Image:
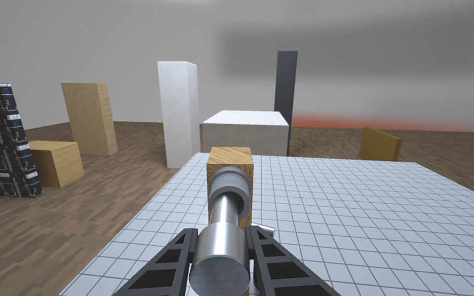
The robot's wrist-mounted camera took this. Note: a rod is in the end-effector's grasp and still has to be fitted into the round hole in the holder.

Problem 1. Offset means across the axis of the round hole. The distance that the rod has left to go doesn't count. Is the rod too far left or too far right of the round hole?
left
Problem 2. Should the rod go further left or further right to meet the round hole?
right
